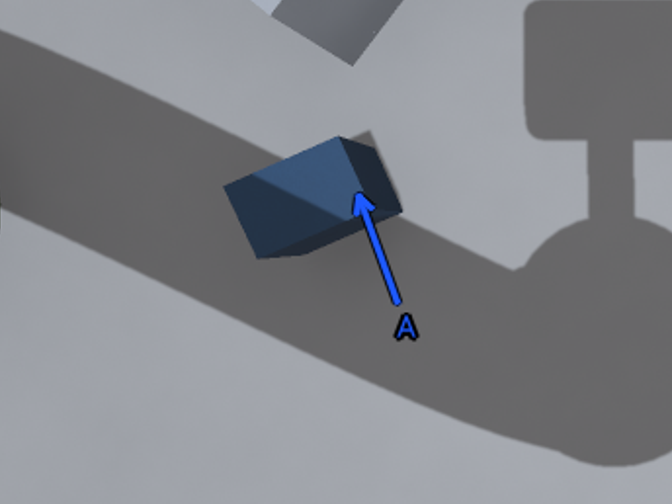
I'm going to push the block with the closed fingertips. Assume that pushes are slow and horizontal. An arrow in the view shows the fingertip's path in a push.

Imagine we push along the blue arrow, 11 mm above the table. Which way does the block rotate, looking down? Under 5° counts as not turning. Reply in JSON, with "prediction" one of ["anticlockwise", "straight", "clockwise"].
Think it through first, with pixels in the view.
The push goes from (397, 302) to (358, 196).
In the view, it goes mostly up.
The center of mass is at (319, 200). Projected to the push's height, it's at (326, 200).
The push's line passes right of the center of mass.
Pushing up, right of the center of mass, turns it counterclockwise.
Answer: {"prediction": "anticlockwise"}
